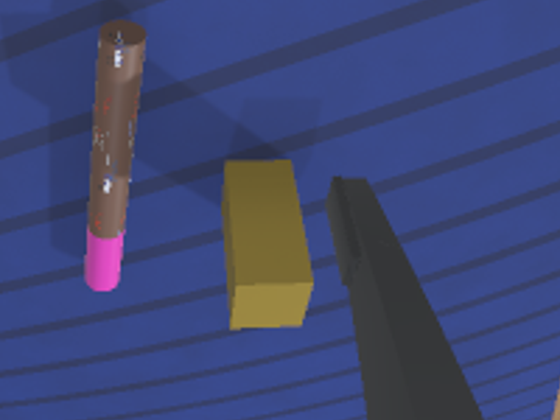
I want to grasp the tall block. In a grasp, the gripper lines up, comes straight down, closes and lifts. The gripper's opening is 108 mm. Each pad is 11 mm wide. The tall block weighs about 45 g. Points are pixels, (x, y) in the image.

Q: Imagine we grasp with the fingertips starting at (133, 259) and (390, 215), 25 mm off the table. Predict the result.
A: It's held firmly, and lifts cleanly.
